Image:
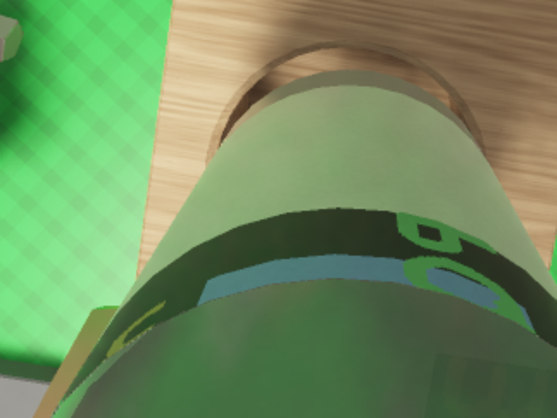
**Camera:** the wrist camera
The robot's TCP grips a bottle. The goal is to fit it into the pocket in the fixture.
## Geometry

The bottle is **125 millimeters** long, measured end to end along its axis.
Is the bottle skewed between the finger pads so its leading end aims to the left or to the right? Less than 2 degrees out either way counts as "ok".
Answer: ok
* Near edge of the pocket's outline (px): [351, 49]
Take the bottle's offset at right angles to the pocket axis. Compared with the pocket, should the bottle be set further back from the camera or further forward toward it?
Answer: Further forward
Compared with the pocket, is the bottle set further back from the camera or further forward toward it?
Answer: Further back
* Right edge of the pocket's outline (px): [480, 185]
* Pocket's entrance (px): [346, 181]
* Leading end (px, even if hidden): [349, 208]
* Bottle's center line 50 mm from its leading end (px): [346, 344]
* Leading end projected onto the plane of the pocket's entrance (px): [350, 184]
